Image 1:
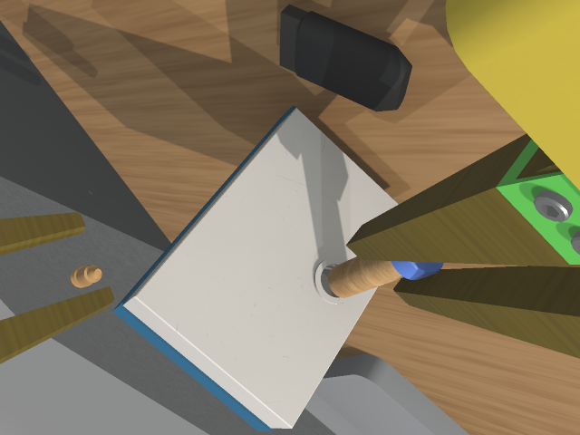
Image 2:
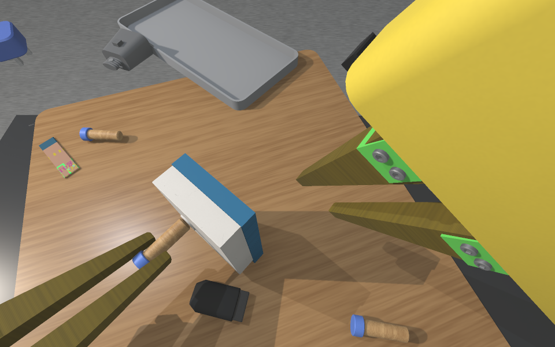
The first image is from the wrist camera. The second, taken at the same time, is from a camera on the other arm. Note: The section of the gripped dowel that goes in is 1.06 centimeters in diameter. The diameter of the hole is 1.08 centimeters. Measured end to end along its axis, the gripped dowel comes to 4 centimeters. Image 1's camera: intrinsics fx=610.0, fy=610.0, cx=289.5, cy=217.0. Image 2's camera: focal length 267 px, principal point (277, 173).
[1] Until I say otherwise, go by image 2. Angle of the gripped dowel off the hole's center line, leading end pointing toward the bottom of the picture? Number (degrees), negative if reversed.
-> 0
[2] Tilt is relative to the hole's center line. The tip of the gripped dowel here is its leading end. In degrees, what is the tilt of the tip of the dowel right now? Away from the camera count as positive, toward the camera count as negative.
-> -5°
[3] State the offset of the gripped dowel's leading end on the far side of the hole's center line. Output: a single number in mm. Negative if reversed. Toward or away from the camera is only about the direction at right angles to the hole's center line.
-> +0.9
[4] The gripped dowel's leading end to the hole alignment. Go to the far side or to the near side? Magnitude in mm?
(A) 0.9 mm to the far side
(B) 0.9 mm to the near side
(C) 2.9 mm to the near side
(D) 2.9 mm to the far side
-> B
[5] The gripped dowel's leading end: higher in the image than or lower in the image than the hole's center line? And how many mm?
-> 1.0 mm higher
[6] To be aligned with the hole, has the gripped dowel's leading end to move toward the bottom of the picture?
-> Yes
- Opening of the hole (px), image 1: (335, 280)
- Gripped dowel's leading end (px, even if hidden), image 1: (340, 282)
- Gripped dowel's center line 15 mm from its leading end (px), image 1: (368, 270)
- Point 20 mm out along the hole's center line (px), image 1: (370, 267)
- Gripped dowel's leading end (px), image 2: (185, 222)
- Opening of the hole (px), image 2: (187, 223)
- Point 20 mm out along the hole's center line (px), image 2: (164, 244)
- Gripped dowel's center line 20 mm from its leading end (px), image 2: (163, 243)
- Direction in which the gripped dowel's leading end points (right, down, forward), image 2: [0.68, -0.67, 0.29]
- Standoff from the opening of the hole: 0.5 mm
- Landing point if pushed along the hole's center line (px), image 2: (186, 222)
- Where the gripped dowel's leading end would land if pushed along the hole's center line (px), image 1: (339, 282)
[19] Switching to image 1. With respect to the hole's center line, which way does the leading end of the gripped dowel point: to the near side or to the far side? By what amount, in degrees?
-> 5° to the near side
